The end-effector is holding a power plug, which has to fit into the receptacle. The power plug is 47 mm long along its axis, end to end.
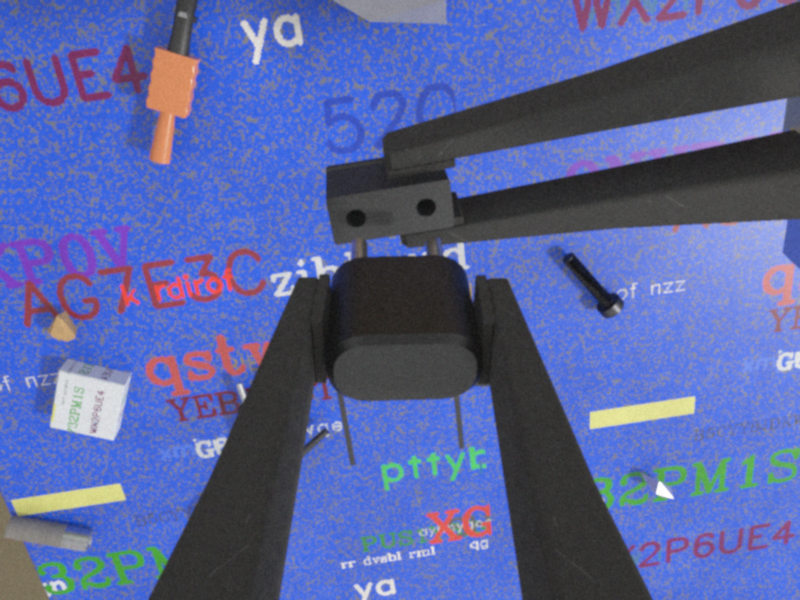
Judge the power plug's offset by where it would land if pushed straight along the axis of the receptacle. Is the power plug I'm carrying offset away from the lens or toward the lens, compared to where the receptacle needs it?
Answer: It's offset away from the lens.
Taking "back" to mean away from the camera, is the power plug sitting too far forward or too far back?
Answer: too far back
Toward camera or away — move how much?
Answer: 3.3 mm toward the camera.
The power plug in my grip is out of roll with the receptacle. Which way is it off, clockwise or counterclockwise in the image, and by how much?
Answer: Clockwise, by 7°.
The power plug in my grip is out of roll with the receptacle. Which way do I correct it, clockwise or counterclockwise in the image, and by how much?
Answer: Counterclockwise, by 7°.
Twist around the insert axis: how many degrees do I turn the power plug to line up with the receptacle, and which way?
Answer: 7°, counterclockwise
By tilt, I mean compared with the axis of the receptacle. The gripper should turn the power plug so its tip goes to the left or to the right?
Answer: So the tip goes to the left.
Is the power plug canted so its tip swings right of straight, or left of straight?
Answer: Right
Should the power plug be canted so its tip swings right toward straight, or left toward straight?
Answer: Left
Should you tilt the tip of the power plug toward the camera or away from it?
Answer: away
